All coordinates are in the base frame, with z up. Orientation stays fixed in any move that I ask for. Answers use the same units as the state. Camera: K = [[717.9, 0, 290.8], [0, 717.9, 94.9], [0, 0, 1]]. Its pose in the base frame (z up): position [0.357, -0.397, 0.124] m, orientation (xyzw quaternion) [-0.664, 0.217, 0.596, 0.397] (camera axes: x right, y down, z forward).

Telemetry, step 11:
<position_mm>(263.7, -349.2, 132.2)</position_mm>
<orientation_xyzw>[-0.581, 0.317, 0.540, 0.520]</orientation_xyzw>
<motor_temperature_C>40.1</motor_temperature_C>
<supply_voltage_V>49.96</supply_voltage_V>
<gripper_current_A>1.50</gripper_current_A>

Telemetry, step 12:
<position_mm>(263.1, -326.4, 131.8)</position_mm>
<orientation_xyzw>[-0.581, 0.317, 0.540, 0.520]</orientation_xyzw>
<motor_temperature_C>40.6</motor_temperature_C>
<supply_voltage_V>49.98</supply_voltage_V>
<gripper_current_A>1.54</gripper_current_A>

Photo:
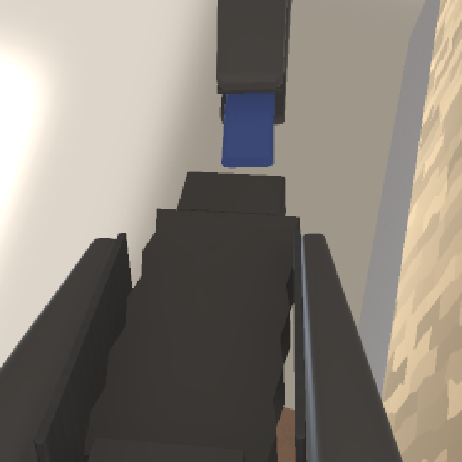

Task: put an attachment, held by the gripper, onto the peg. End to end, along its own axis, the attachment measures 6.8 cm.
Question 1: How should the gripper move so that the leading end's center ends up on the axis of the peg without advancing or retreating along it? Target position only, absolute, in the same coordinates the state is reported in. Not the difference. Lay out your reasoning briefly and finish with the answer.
Now at (263.1, -326.4, 131.8)
Move by (-13.3, 2.0, -2.9)
x: 263.1 - 13.3 = 249.8
y: -326.4 + 2.0 = -324.4
z: 131.8 - 2.9 = 128.9
Final answer: (249.8, -324.4, 128.9)
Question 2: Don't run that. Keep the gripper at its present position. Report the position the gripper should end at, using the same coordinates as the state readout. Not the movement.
(263.1, -326.4, 131.8)
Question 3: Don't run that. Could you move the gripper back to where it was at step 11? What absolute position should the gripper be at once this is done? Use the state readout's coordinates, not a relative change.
(263.7, -349.2, 132.2)
